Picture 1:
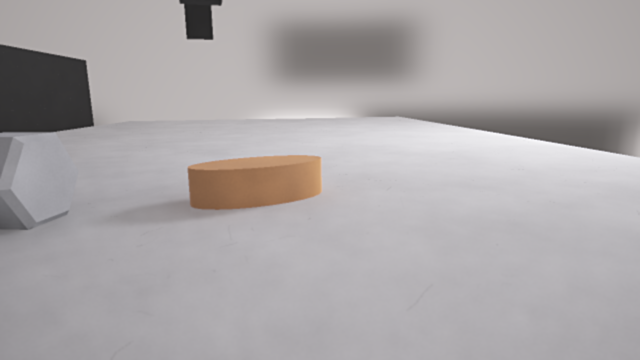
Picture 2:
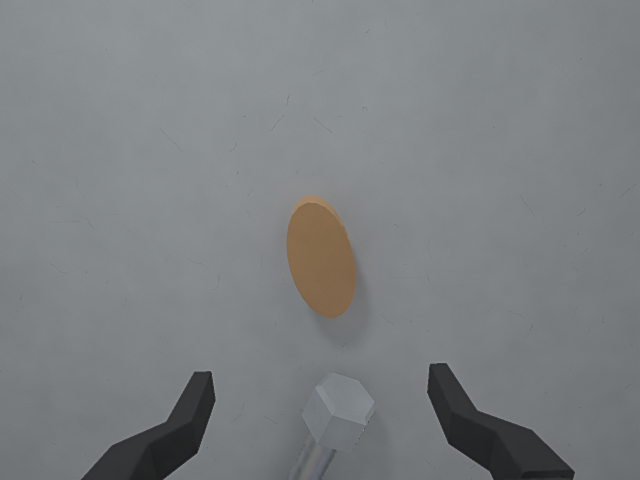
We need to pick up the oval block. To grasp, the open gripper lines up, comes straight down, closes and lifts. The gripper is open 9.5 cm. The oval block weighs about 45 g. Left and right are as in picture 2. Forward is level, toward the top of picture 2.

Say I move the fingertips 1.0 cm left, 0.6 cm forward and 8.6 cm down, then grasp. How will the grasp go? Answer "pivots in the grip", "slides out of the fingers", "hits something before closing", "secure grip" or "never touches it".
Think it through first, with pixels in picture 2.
Open fingertips: (230, 286) and (374, 281)
Their height above the table: 0.8 cm
Way in: clear.
The fingers overlap it by 1.3 cm from their tips.
Width at the pads: 3.5 cm
Once gripped, the pads press on it about 10° from head-on.
Weight: about 45 g
Center of mass: (321, 257), 2.0 cm horizontally from the middle of where it's gripped
The pads can hold that.
Answer: secure grip
